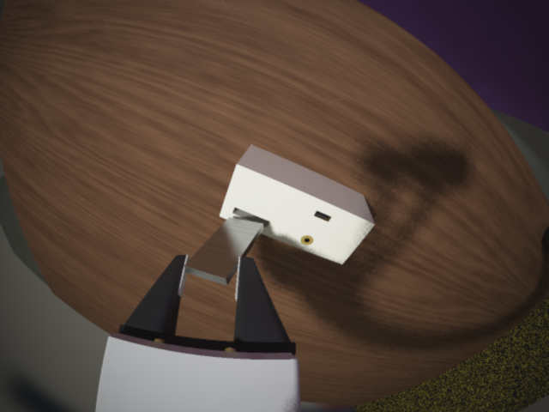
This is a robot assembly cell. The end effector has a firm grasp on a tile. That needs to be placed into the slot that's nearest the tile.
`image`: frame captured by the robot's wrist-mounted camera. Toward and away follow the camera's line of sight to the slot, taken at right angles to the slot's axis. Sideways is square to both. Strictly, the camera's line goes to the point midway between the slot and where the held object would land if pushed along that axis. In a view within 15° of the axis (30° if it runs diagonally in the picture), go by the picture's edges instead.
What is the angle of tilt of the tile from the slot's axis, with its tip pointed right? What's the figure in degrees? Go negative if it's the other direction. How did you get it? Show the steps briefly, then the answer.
Tip at (245, 223)
50 mm back along its center line: (212, 265)
If it were straight, that would be at (227, 273)
The difference has a component of 16.2 px left
At about 1.71 px/mm, that's 16.2 / 1.71 = 9.5 mm
Its rear end leans asin(9.5 / 50) = 11° that way, so its tip points right
Final answer: 11
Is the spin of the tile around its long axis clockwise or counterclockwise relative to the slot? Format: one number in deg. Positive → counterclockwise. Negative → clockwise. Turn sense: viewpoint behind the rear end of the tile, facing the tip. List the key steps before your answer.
Across its tip, its midline runs from (229, 220) to (263, 226)
Matched to the slot, that would run from (230, 214) to (262, 232)
So it's rolled about 22° counterclockwise
Final answer: 22
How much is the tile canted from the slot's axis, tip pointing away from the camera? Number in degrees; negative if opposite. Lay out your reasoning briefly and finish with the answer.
Tip at (245, 223)
50 mm back along its center line: (212, 265)
If it were straight, that would be at (227, 273)
The difference has a component of 0.6 px closer to the camera
At about 1.05 px/mm, that's 0.6 / 1.05 = 0.6 mm
Its rear end leans asin(0.6 / 50) = 1° that way, so its tip points farther from the camera
Final answer: 1
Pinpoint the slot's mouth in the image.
(250, 217)
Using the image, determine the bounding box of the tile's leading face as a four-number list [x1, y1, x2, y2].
[229, 217, 263, 229]
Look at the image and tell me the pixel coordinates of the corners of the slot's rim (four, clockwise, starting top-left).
(234, 207), (269, 221), (266, 227), (232, 213)
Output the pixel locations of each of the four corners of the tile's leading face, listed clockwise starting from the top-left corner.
(229, 217), (263, 223), (263, 229), (229, 222)
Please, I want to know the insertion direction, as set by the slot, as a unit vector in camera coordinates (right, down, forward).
[0.13, -0.52, 0.84]
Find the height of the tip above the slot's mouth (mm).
7.9 mm
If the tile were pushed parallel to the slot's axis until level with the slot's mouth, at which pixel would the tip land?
(248, 217)
